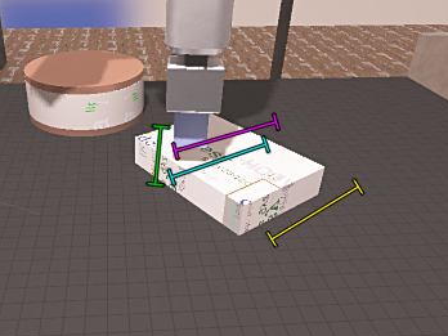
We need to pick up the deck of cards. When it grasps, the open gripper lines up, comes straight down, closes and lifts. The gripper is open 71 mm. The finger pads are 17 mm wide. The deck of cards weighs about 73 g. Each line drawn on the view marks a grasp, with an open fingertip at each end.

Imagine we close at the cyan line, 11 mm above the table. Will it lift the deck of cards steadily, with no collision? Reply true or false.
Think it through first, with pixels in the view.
Open fingertips: (171, 177) and (265, 144)
Way in: clear.
The fingers overlap it by 6 mm from their tips.
Width at the pads: 61 mm
Once gripped, the pads press on it head-on.
Weight: about 73 g
Center of mass: (223, 164), 2 mm horizontally from the middle of where it's gripped
The pads can hold that.
Answer: true
